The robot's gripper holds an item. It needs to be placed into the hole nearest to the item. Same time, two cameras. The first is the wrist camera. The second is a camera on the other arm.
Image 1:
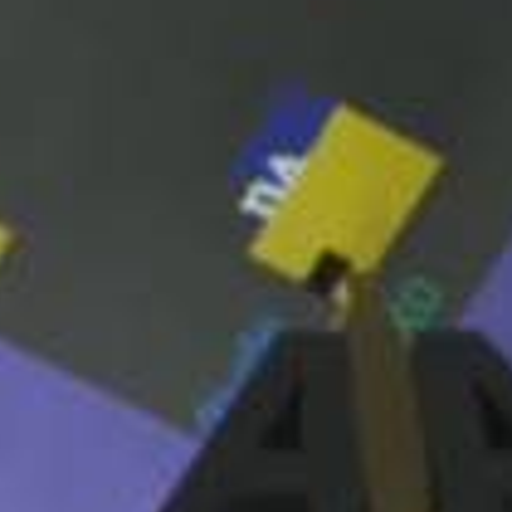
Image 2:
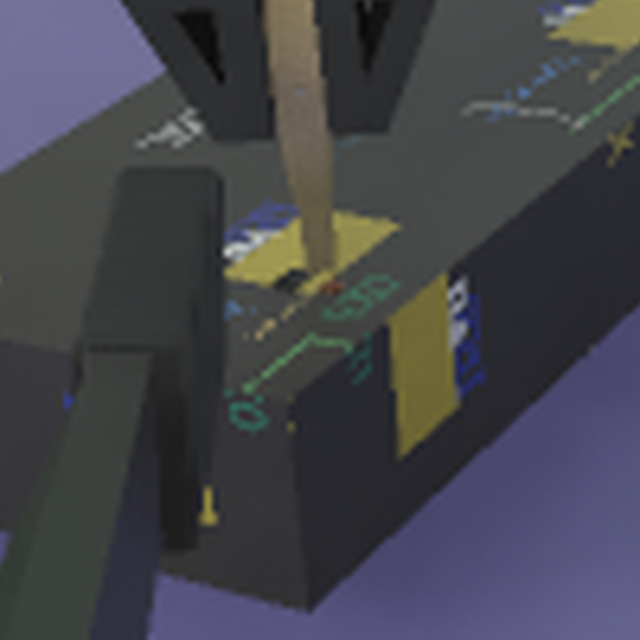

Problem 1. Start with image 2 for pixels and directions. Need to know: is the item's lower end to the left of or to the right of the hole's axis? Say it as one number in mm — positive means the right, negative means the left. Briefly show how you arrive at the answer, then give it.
Tip at [321, 264], hole at [292, 280]
Gap along the axis ≈ 1.7 mm
Pushed straight in, it lands at [322, 281]
Its miss has a component of 30.5 px to the right
Scale that way ≈ 11.46 px/mm
Offset = 30.5 / 11.46 = 2.7 mm
=> 2.7

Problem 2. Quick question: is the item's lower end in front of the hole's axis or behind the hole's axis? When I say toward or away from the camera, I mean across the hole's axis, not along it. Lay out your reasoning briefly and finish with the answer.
Image 2: tip at [321, 264], hole at [292, 280]
Image 1: tip at [361, 291], hole at [327, 273]
Let g be the gap along the axis, d the offset away from image 2's camera, and s the offset to the right in image 2
s ≈ 2.7 mm
In image 2 it looks 1.1 mm out along the axis: 0.9 g + 0.43 d = 1.1
In image 1 it looks 1.6 mm out along the axis: 0.48 g - 0.87 d = 1.6
Solving: g = 1.7 mm, d = -0.9 mm
=> in front

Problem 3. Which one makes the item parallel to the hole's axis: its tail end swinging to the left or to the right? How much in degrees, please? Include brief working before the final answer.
Tip at [321, 264]
20 mm back along its center line: [299, 51]
If it were straight, that would be at [299, 51]
The difference has a component of 0.0 px to the right
At about 11.83 px/mm, that's 0.0 / 11.83 = 0.0 mm
Its tail end leans asin(0.0 / 20) = 0° that way
=> 0 degrees
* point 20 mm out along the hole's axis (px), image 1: [341, 416]
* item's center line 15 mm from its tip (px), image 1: [376, 397]
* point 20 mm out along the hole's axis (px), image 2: [269, 69]
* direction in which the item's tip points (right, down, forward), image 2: [0.08, 0.93, 0.35]
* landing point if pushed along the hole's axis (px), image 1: [360, 281]

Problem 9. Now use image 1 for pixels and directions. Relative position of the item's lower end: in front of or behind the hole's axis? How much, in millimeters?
1.0 mm behind

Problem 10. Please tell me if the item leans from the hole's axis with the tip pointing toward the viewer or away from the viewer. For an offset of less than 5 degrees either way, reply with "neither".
neither
